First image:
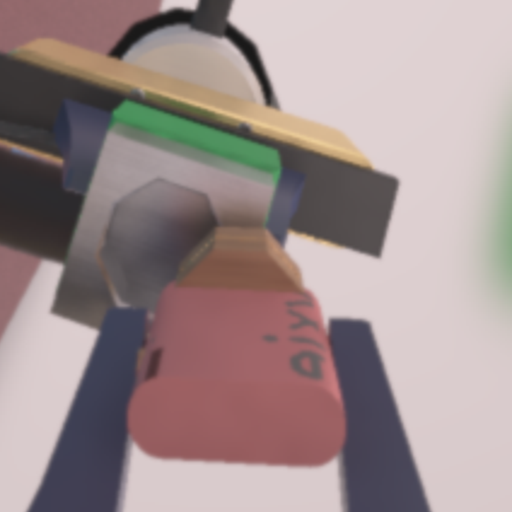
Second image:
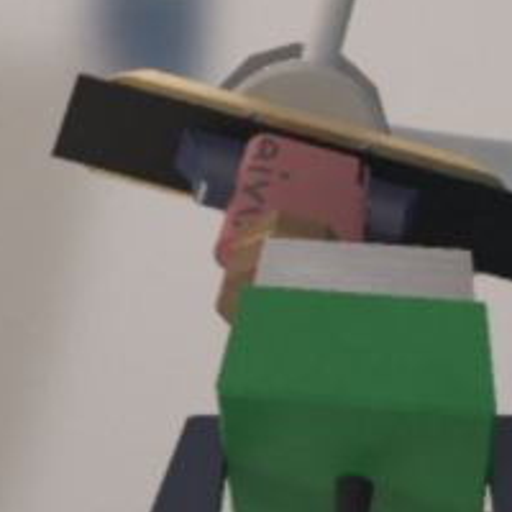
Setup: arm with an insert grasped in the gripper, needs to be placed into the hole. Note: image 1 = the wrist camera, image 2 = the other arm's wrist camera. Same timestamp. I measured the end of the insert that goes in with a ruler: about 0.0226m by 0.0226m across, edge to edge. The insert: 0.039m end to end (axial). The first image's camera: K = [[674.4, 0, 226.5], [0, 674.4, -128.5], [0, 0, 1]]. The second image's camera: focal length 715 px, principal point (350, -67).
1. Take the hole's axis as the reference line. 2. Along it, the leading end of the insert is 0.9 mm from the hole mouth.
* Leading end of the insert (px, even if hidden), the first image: (239, 289)
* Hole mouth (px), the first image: (163, 250)
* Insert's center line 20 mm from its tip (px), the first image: (238, 346)
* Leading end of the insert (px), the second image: (278, 310)
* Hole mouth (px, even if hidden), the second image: (366, 314)
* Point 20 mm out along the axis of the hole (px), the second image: (372, 225)
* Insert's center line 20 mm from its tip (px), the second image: (295, 224)
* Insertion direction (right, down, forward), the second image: [-0.09, 0.42, -0.91]
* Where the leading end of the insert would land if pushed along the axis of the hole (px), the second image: (277, 314)
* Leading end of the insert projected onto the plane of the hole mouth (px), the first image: (239, 287)

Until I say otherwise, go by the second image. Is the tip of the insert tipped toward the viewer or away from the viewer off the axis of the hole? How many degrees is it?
1° toward

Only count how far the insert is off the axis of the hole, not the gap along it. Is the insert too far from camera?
Yes

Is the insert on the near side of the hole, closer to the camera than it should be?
No

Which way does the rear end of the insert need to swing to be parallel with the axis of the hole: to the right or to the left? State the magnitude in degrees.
0°

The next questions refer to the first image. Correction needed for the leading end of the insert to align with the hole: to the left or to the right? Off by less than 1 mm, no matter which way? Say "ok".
Left

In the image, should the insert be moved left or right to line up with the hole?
Left
